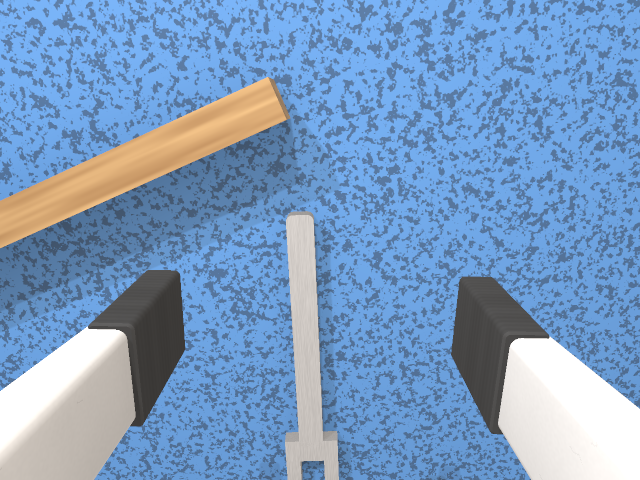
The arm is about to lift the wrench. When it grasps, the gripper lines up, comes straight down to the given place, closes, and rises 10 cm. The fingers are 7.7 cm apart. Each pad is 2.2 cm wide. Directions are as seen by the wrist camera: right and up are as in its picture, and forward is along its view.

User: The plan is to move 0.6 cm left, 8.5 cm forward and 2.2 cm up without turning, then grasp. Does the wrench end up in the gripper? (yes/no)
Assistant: no

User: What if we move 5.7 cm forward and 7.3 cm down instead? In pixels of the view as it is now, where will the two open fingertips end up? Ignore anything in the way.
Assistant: (224, 468) and (413, 472)

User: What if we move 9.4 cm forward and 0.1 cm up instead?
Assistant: (240, 280) and (398, 283)

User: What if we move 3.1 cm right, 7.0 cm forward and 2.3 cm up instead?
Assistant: (301, 234) and (477, 237)

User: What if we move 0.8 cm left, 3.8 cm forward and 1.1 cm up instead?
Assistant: (192, 265) and (402, 269)
